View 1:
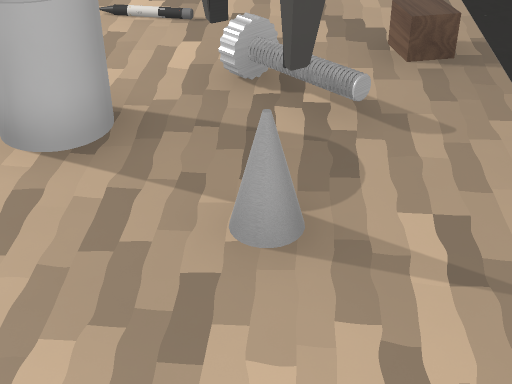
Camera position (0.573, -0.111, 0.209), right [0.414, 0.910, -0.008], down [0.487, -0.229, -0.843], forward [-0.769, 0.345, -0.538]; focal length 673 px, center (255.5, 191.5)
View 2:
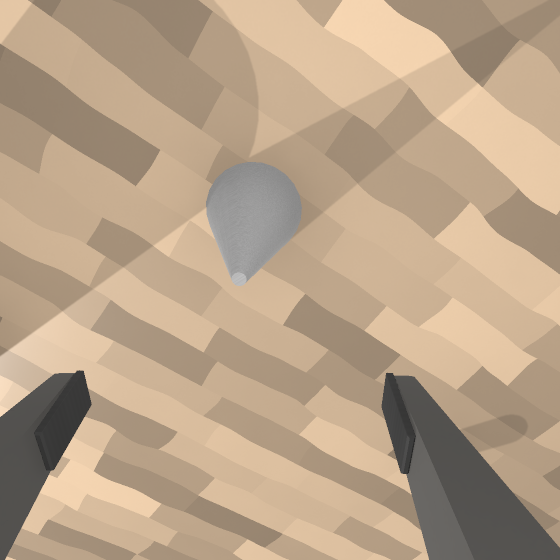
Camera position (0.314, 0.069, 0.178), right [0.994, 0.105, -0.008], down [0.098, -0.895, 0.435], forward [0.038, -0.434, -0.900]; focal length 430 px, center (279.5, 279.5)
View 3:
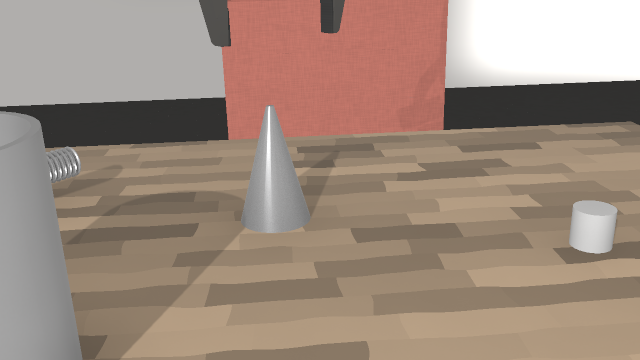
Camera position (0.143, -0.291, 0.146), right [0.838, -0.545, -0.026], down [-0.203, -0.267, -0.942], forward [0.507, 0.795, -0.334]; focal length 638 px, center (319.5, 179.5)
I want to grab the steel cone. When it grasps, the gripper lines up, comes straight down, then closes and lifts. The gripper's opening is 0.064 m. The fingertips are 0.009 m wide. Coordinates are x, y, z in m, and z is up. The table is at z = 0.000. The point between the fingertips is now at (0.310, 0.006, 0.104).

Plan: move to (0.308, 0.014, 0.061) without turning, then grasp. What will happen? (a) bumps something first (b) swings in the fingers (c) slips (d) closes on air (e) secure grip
e

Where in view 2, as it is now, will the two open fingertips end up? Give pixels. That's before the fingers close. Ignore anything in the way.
(136, 273) and (350, 274)
